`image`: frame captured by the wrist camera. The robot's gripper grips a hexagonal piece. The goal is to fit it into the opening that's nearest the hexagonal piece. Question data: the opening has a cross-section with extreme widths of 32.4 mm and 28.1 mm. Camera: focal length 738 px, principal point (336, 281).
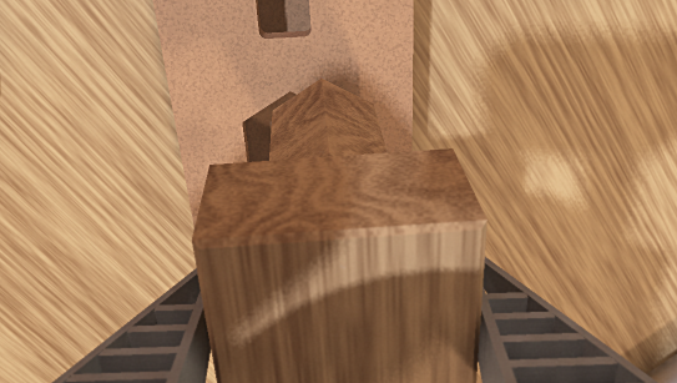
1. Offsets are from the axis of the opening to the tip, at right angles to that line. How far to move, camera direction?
9.3 mm away from the camera.

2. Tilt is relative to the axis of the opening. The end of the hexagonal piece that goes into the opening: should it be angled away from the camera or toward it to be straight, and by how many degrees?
Toward the camera, 2°

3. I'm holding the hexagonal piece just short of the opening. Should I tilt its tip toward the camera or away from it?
Toward the camera.

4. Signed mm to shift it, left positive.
7.9 mm

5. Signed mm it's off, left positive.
-7.9 mm

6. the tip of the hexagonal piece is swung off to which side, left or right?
left

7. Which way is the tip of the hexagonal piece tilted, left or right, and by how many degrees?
Left, 2 degrees
